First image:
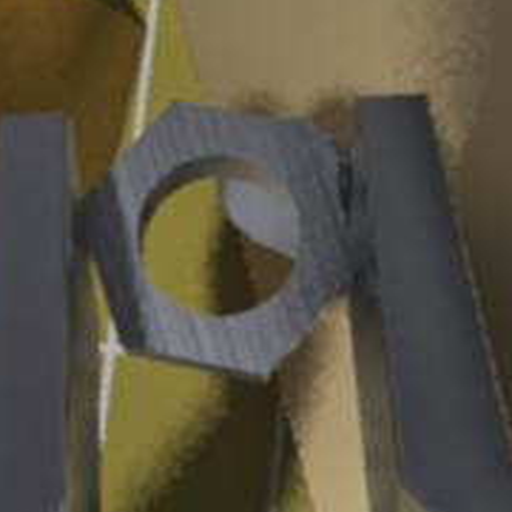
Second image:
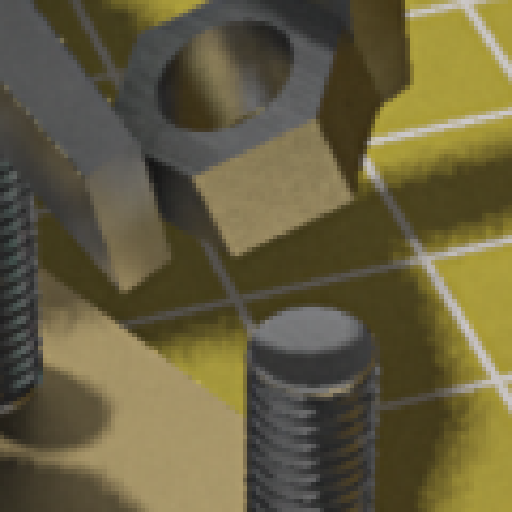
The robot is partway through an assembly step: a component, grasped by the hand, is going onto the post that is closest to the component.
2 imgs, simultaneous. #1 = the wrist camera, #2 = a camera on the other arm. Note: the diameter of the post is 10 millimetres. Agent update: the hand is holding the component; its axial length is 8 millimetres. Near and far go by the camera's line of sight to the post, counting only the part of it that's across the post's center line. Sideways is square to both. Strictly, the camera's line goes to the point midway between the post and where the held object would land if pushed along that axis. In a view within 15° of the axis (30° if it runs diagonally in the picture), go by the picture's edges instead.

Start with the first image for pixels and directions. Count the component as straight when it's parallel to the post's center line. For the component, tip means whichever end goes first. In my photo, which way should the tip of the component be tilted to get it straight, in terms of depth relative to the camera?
Toward the camera
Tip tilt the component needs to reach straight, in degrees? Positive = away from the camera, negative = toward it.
-20°
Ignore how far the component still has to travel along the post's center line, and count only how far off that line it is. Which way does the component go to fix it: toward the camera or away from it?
Away from the camera, 3.5 mm.
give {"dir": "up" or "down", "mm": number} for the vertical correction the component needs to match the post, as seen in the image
{"dir": "up", "mm": 6.5}
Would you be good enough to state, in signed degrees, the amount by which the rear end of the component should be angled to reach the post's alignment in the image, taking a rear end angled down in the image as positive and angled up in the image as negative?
+8°
